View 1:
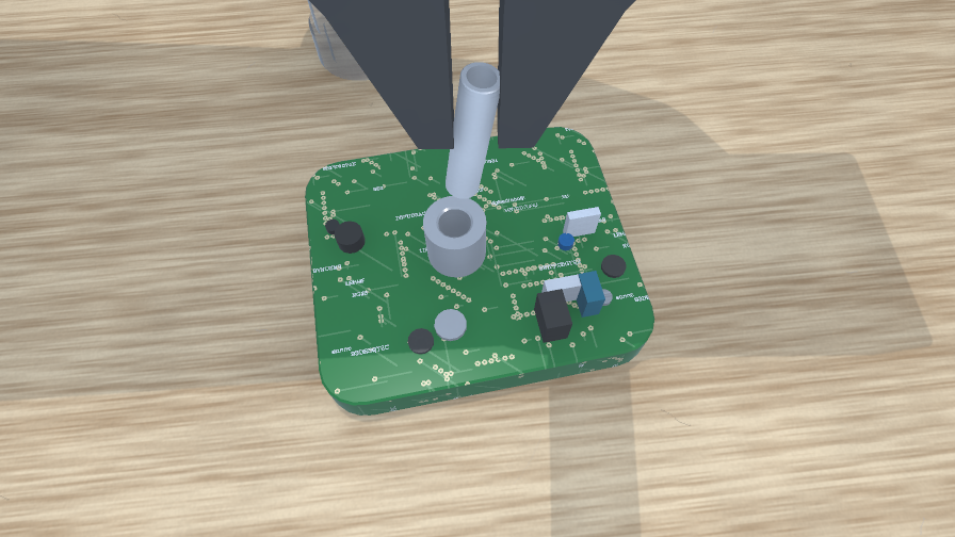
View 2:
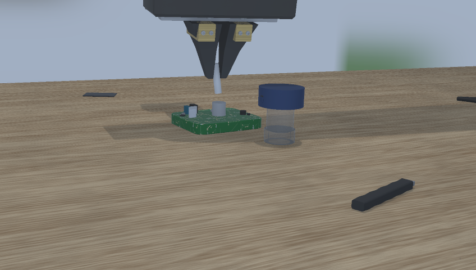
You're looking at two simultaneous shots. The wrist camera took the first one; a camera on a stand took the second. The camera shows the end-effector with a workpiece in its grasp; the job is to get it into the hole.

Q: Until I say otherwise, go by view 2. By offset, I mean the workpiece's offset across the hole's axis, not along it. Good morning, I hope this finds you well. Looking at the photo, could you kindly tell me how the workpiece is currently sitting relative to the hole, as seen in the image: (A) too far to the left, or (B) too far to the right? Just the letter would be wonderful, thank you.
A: A

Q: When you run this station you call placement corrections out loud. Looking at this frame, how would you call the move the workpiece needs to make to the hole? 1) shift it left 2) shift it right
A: 2

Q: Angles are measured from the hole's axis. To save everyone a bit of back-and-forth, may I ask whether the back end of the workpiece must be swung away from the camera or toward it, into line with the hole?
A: Away

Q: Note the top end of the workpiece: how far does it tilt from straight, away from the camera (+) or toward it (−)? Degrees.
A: -2.5°

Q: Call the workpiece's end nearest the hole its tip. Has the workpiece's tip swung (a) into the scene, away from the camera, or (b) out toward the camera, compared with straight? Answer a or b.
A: a

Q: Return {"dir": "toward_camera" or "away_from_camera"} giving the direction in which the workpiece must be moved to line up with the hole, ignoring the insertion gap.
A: {"dir": "away_from_camera"}

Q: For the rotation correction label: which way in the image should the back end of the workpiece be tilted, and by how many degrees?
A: Right, 7.3°

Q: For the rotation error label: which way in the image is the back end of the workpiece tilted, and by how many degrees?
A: Left, 7.3°
